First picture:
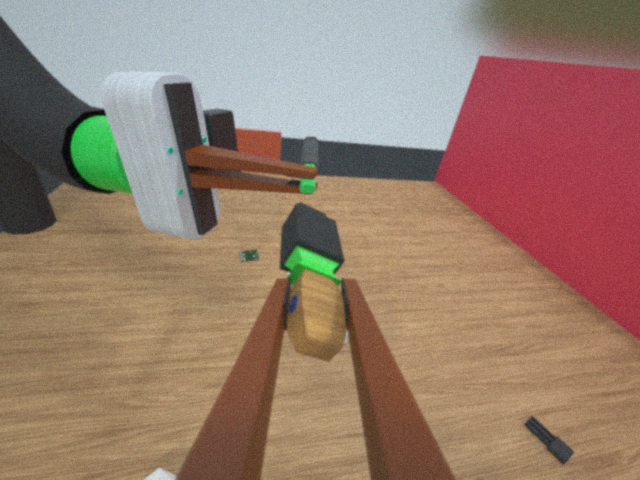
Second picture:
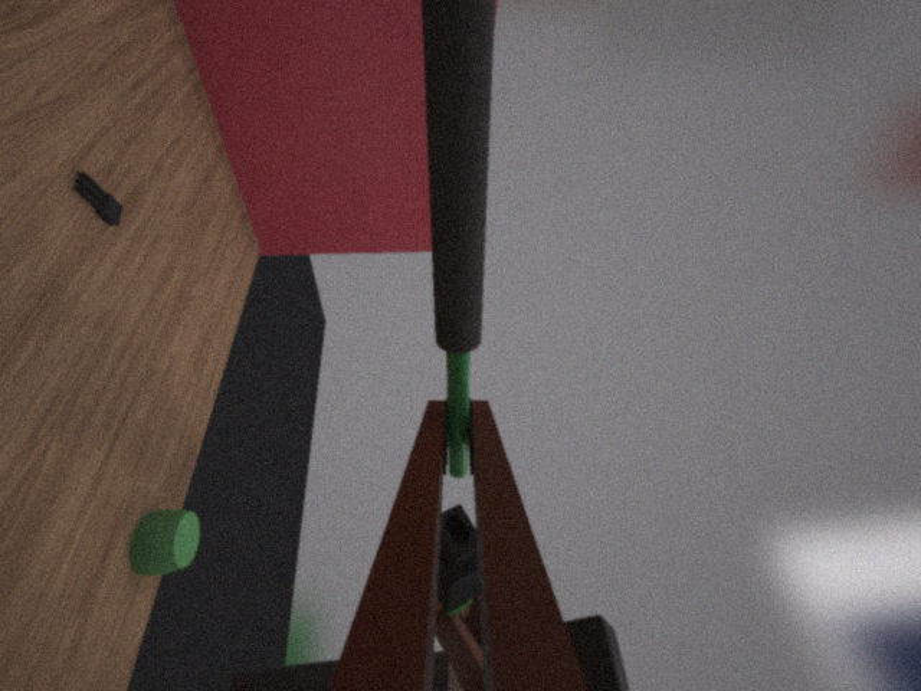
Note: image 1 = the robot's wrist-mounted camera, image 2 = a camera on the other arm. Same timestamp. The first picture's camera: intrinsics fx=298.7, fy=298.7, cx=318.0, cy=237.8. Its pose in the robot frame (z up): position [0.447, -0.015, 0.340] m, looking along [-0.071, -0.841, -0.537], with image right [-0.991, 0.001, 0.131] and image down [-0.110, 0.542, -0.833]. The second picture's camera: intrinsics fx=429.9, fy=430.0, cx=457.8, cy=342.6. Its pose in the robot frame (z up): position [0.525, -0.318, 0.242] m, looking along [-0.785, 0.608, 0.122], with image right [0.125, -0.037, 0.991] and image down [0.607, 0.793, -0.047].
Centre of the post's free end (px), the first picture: (307, 189)
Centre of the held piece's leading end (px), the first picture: (308, 215)
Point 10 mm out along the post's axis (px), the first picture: (307, 194)
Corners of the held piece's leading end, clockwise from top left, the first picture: (299, 201), (326, 213), (315, 229), (289, 217)
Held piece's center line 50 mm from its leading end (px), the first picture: (312, 273)
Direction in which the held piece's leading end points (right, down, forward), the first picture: [-0.07, -0.57, 0.82]
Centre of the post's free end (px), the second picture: (458, 463)
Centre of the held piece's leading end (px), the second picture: (457, 529)
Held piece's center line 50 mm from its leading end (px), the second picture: (449, 581)
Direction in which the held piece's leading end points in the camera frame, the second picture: [0.07, -0.75, -0.66]
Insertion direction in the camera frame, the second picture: [0.00, -0.79, -0.61]
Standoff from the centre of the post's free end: 41.5 mm
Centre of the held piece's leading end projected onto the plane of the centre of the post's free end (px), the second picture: (457, 459)
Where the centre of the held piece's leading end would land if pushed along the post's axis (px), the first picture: (309, 189)
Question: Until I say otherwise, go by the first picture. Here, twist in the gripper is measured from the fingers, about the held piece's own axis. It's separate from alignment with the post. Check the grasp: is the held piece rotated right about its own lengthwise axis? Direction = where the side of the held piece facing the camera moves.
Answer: Yes
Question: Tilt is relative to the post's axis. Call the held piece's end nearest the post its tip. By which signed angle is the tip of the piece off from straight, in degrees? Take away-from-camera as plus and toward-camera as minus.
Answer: -4°
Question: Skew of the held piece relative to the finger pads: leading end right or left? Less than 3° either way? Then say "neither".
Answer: Left
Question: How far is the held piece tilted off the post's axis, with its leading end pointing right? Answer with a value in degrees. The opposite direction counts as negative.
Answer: -4
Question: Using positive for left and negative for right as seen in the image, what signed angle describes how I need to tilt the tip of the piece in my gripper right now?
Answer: -4°
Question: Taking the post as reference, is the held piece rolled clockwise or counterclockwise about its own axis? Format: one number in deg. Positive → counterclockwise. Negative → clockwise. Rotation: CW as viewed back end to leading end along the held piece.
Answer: -30
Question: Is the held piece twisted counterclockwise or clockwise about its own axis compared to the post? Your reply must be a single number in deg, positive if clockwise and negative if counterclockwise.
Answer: 30
